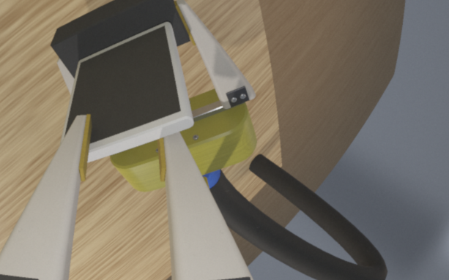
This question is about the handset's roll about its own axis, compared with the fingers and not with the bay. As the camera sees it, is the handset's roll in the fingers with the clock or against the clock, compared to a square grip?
against the clock
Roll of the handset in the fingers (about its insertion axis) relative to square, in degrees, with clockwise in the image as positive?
-26°
